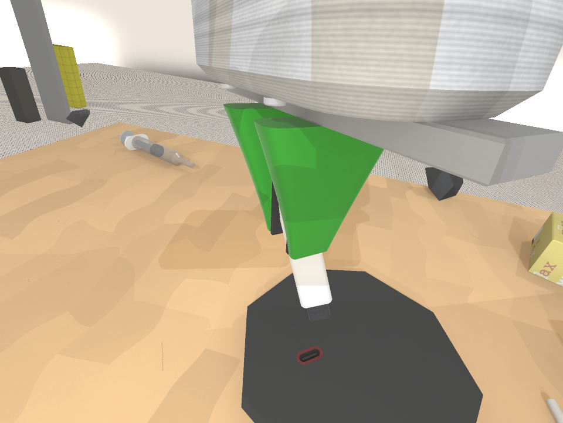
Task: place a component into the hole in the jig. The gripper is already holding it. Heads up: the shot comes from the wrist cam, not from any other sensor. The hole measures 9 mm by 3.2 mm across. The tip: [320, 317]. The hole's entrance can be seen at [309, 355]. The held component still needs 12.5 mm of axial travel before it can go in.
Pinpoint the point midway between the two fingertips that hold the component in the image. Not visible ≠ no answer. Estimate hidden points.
[295, 239]

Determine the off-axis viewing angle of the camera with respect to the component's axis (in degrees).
56

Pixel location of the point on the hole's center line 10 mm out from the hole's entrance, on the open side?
[314, 339]

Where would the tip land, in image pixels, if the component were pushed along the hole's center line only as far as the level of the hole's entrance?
[314, 337]

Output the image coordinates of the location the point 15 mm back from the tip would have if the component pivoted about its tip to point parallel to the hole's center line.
[327, 290]

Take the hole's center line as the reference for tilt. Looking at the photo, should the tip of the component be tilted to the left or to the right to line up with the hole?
To the left.

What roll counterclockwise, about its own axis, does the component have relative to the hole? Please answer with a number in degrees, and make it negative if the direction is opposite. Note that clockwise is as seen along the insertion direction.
-24

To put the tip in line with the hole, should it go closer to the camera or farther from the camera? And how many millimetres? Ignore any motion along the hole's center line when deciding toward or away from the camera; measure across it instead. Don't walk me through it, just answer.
8.1 mm closer

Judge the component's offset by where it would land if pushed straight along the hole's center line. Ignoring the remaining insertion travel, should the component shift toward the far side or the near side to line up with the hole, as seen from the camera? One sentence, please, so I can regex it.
It should shift toward the near side.

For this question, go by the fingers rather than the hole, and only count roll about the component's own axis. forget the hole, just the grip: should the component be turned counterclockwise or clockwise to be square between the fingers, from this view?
counterclockwise

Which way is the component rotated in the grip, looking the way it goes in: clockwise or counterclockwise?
clockwise

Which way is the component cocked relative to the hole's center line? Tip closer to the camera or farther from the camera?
closer

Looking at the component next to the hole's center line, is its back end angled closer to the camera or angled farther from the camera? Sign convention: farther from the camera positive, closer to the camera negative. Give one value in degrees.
12
